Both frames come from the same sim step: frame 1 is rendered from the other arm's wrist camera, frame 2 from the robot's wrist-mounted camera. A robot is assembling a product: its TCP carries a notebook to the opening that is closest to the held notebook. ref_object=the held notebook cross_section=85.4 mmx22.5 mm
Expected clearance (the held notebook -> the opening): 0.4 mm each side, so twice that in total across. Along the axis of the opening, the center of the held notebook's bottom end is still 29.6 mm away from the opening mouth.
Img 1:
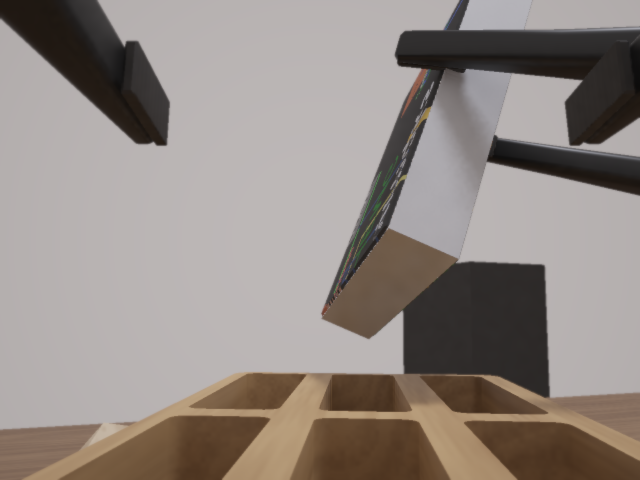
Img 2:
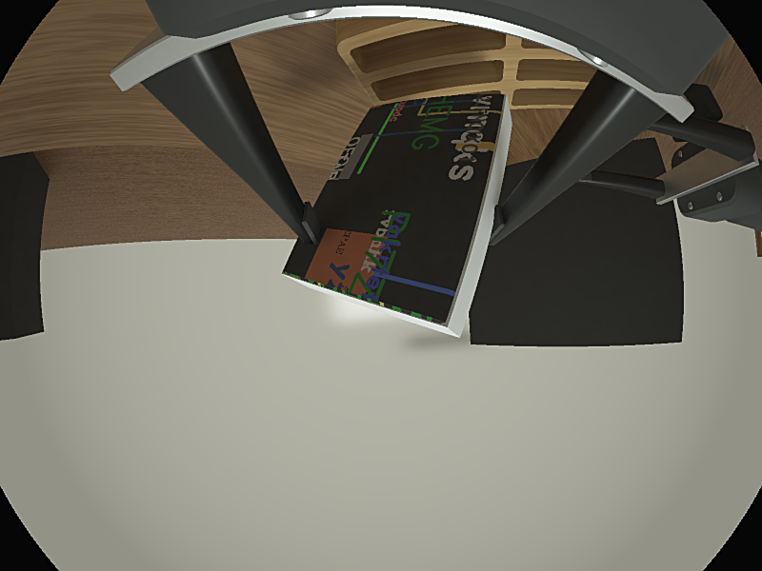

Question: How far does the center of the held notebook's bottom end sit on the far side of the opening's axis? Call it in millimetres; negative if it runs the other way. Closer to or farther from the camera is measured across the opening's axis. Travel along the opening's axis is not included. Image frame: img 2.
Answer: -4.4
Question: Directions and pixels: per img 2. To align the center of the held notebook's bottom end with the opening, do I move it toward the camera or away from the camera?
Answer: away
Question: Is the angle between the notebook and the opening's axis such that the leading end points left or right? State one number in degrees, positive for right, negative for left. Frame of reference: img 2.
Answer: +22
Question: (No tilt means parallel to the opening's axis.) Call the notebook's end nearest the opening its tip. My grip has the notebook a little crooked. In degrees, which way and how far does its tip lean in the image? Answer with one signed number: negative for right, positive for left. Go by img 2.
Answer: -22°
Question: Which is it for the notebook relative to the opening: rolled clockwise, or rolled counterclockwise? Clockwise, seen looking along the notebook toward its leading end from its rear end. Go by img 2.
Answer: counterclockwise
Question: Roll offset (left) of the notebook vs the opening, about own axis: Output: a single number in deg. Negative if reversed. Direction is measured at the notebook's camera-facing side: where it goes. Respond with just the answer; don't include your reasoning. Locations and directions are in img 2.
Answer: +13
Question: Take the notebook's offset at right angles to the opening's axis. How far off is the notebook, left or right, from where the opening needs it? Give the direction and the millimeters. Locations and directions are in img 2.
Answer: 6.5 mm left
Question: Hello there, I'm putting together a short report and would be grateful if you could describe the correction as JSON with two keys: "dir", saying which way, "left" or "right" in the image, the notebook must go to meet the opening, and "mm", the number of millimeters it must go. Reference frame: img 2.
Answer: {"dir": "right", "mm": 6.5}
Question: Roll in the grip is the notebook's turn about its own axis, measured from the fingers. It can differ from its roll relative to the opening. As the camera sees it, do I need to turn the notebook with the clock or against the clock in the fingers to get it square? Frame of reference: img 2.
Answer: with
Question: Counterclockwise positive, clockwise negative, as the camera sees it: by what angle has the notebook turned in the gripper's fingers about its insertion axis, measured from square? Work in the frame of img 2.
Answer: 29°
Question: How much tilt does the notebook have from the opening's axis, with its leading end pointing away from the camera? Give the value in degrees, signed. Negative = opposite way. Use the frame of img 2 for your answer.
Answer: +20
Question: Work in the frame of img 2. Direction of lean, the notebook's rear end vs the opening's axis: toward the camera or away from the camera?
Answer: toward
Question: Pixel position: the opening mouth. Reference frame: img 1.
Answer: (363, 388)
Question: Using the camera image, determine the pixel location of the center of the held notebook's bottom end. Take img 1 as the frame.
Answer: (376, 294)
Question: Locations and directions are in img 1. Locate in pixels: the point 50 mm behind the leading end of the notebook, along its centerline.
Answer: (417, 177)
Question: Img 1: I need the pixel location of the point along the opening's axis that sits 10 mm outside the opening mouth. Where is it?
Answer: (363, 356)
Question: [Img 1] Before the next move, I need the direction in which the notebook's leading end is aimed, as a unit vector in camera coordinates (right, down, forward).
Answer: [-0.34, 0.82, -0.45]
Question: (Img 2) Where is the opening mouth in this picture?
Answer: (438, 78)
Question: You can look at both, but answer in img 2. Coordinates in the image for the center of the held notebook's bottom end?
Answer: (436, 111)
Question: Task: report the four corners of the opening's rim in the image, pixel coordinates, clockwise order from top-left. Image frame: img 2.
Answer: (368, 83), (504, 59), (502, 81), (380, 102)
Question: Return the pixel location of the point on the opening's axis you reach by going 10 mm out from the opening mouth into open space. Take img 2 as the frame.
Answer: (441, 89)
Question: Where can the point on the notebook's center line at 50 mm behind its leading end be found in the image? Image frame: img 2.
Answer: (410, 171)
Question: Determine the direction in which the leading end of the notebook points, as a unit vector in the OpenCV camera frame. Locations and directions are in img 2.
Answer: [0.36, -0.92, 0.17]
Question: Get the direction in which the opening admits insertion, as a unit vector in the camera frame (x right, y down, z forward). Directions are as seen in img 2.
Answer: [-0.11, -0.99, -0.01]
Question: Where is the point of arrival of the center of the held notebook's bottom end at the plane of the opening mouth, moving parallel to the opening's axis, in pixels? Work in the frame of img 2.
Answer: (427, 76)
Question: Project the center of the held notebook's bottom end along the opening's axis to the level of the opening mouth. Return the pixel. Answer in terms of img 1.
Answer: (376, 386)
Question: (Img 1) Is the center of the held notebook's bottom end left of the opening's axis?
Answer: no
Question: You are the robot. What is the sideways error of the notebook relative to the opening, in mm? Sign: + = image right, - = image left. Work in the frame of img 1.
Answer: +4.2 mm
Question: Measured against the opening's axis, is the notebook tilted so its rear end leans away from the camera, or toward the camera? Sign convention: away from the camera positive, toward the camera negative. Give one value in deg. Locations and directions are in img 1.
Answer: +24
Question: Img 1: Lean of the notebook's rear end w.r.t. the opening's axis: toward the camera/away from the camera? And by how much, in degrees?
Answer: away, 24°
